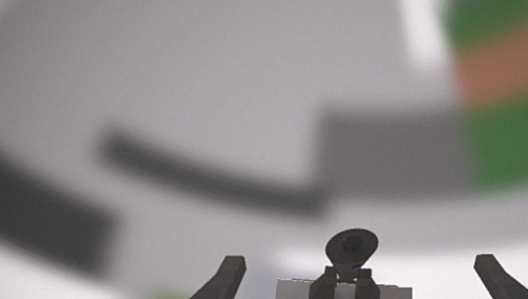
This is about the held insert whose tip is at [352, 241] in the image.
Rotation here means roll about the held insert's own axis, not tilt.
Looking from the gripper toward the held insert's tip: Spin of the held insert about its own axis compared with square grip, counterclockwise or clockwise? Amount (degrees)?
Clockwise, 20 deg

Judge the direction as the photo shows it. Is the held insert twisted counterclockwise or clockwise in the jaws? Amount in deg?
Counterclockwise, 20 deg

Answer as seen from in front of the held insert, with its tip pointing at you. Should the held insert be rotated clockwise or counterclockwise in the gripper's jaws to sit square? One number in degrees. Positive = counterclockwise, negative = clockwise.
-20

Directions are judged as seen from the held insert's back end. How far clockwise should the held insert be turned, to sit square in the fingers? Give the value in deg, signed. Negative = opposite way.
-20
